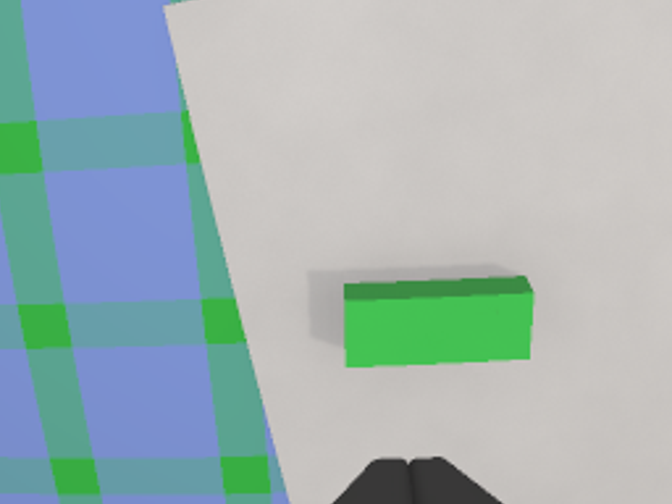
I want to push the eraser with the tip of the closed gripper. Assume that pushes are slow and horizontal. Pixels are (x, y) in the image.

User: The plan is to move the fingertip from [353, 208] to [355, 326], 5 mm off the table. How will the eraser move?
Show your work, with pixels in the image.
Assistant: In the image, it goes mostly down.
The center of mass is at [437, 321].
The push's line passes left of the center of mass.
Pushing down, left of the center of mass, turns it counterclockwise.
Answer: It slides, and turns counterclockwise by about 25° (seen from above).
